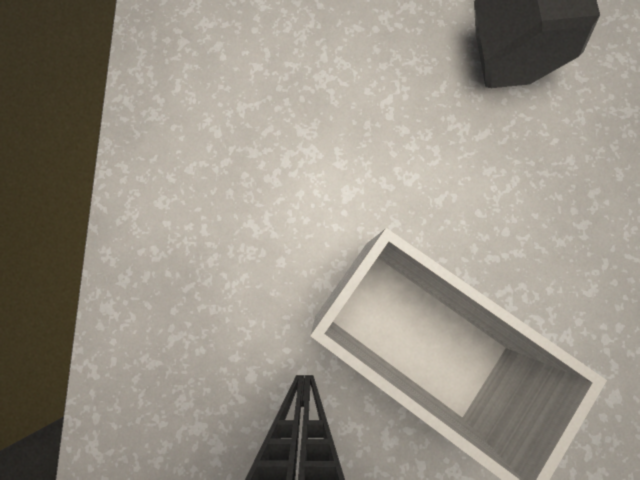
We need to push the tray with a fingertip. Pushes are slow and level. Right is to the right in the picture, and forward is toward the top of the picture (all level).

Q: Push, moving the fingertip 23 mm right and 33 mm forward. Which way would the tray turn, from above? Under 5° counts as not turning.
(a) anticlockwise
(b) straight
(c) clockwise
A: c

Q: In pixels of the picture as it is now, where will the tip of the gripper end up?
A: [351, 307]

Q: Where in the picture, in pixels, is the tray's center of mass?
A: [426, 339]

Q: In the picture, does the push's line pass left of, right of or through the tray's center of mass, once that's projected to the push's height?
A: Left of it
